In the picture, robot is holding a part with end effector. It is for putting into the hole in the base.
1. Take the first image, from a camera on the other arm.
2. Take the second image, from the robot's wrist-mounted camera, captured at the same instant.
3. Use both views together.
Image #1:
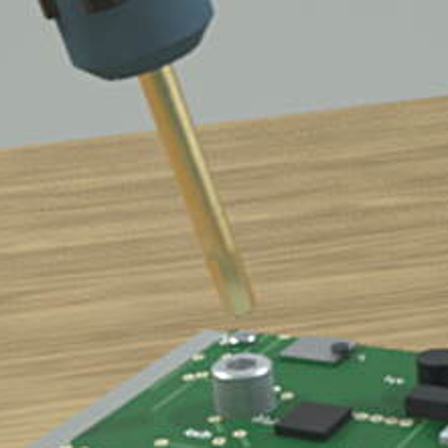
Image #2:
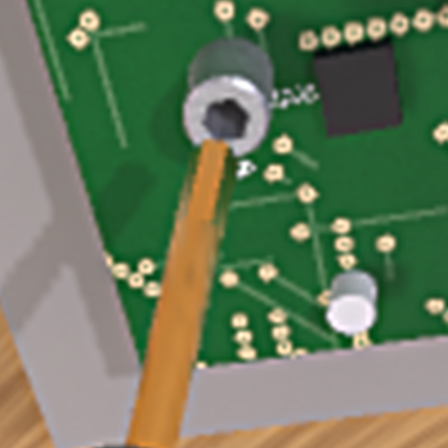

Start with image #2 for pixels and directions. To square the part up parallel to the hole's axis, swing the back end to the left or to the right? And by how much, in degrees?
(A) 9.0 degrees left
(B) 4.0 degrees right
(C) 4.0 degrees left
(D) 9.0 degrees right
B

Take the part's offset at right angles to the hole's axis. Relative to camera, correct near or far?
Far

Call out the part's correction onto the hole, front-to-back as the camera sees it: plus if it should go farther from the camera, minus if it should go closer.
+1.7 mm
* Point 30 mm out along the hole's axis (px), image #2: (199, 317)

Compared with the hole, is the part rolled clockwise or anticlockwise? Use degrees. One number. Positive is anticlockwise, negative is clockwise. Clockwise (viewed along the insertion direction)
-16.7
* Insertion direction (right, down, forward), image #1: [0.10, 0.91, 0.41]
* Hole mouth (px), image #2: (226, 120)
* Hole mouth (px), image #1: (241, 364)
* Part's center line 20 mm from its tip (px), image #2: (179, 320)
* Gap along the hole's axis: 7.9 mm
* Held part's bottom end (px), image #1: (242, 310)
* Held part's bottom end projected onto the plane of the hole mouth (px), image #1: (247, 359)
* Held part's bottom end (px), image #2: (215, 154)
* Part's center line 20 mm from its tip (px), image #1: (197, 188)
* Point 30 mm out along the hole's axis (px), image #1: (220, 167)
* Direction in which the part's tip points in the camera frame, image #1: [0.32, 0.82, 0.47]

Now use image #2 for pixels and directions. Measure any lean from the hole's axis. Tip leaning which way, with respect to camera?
Toward the camera.

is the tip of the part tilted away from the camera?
no
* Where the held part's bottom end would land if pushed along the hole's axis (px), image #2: (222, 105)
